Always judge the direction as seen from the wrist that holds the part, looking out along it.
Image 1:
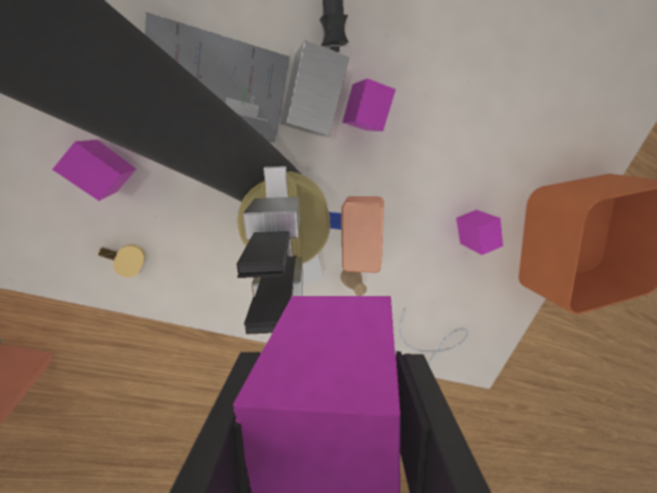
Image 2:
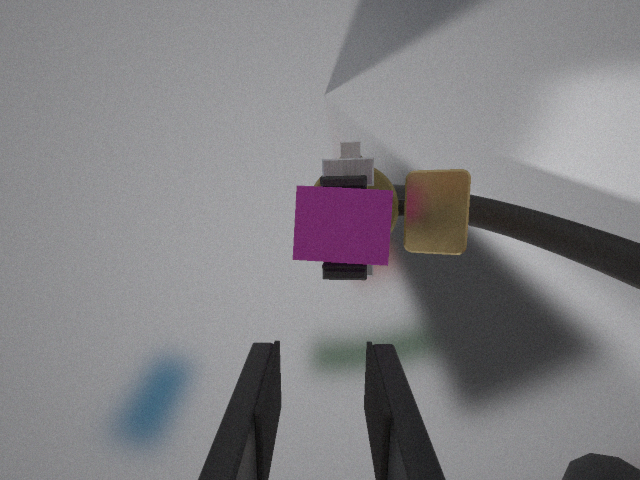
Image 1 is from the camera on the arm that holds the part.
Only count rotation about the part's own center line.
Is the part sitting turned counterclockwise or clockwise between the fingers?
counterclockwise
